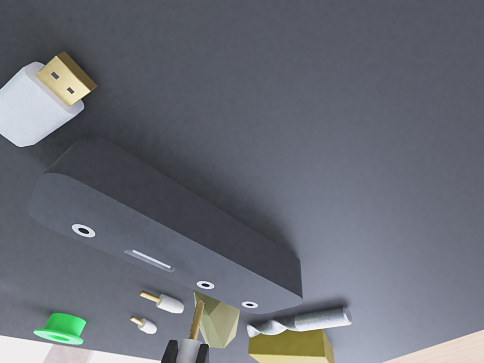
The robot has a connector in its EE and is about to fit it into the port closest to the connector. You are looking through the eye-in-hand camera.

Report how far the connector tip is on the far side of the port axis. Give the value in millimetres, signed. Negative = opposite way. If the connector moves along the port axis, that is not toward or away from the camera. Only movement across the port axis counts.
0
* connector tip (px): [200, 301]
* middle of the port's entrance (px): [205, 285]
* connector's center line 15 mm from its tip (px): [193, 334]
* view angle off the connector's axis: 72°
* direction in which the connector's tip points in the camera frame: [0.11, -0.69, 0.72]
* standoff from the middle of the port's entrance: 8 mm
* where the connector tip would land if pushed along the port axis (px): [204, 285]
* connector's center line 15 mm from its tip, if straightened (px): [193, 334]
